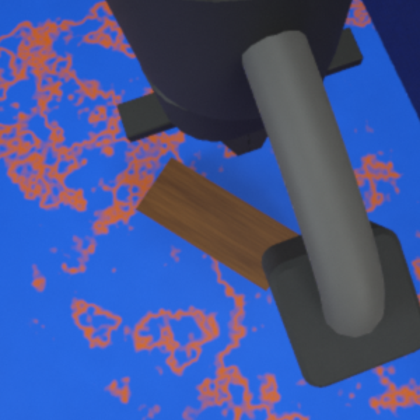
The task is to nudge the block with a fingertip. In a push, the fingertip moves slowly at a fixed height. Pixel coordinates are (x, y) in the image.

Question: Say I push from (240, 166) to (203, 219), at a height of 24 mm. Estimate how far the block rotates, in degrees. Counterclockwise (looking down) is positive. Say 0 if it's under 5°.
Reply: 28
